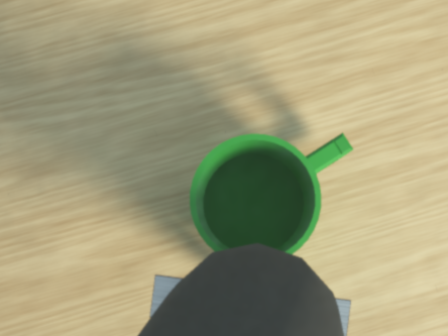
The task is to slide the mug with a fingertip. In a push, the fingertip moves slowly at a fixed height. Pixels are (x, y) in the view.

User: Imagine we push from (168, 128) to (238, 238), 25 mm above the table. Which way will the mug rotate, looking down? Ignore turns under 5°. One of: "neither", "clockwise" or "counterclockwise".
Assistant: counterclockwise
